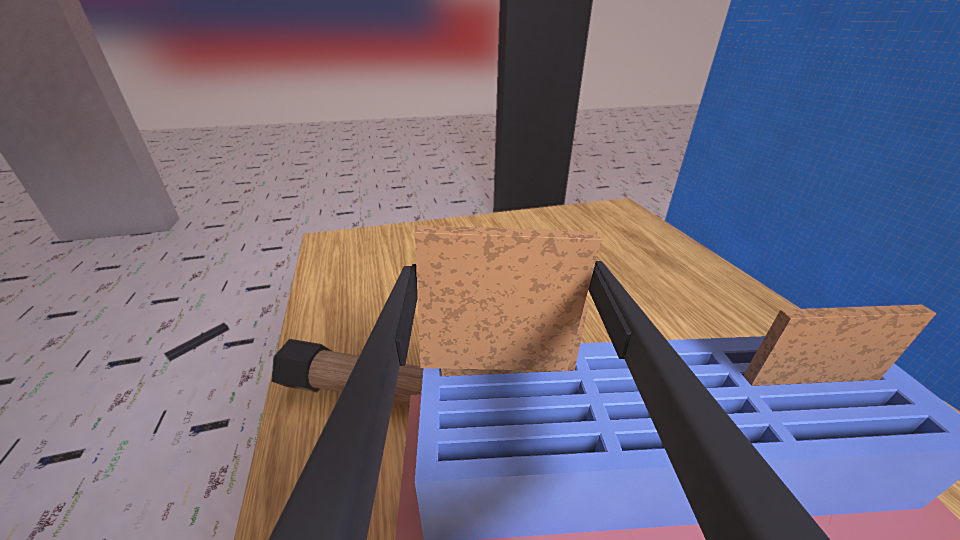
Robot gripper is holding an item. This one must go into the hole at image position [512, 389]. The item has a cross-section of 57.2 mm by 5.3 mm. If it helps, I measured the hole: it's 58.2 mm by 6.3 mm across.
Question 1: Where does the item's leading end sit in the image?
(494,364)

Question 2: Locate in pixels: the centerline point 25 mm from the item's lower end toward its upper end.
(499,315)

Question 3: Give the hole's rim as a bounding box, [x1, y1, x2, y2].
[439, 380, 584, 399]

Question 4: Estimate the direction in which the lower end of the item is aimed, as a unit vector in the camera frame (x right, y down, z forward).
[-0.06, 0.84, 0.54]

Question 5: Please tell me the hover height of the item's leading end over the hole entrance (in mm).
11.4

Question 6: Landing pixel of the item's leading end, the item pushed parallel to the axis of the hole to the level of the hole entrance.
(493,384)

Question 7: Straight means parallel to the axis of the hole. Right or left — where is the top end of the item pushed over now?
It is pushed over to the right.

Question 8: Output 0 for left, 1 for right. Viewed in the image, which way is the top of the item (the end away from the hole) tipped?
1

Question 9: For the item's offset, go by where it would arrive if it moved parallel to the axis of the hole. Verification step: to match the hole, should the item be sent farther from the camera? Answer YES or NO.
NO

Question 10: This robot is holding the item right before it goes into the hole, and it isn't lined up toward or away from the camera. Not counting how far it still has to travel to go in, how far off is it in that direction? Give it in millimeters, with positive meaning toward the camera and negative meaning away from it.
-2.1 mm

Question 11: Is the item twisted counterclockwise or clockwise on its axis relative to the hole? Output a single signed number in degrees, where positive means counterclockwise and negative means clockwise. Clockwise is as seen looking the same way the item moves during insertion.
-2

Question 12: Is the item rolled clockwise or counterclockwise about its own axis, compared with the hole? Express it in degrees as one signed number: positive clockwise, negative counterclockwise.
2
